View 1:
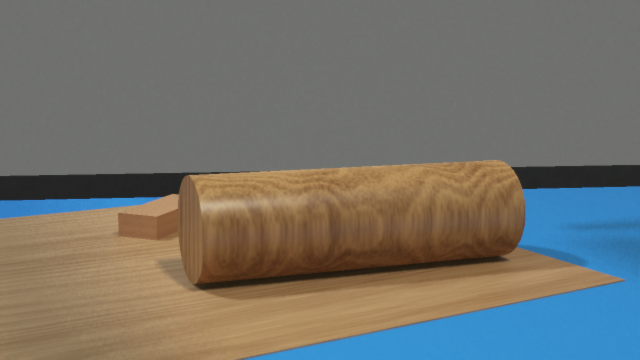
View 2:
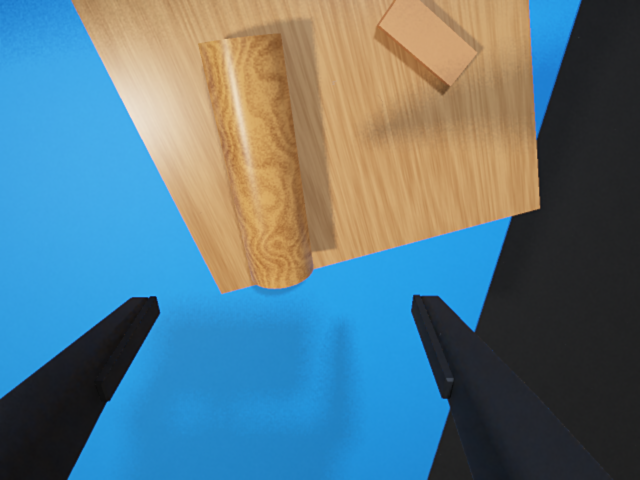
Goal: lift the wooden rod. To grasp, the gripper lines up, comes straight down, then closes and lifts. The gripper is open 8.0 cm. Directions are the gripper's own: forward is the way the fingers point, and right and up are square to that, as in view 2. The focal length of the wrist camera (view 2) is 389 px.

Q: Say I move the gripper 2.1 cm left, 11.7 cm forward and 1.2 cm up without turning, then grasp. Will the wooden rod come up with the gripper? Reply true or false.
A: true

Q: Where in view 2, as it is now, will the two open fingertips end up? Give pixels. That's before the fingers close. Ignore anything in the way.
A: (191, 164) and (331, 163)

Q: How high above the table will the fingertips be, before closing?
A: 2.2 cm
